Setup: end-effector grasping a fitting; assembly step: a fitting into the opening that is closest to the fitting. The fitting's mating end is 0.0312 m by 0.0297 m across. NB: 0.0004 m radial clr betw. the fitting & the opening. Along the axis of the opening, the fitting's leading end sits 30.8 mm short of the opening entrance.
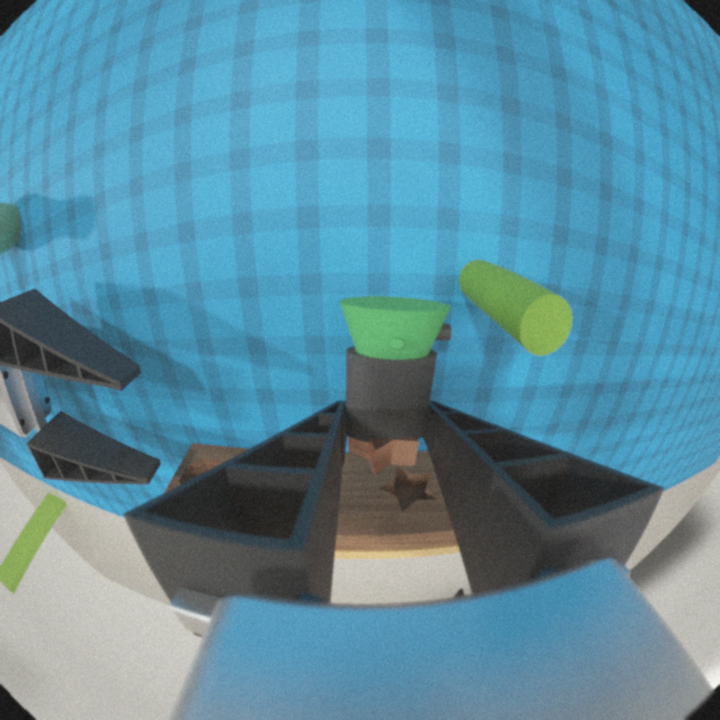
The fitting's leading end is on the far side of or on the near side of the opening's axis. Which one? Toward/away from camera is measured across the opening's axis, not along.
near side
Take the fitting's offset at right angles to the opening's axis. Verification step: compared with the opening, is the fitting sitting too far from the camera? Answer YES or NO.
NO
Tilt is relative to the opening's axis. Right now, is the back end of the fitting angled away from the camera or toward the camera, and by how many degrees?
Away from the camera, 3 degrees
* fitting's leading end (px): (383, 452)
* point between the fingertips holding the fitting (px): (384, 417)
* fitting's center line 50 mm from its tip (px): (392, 352)
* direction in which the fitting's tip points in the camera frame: [-0.03, 0.91, 0.41]
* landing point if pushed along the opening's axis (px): (380, 492)
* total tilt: 4°
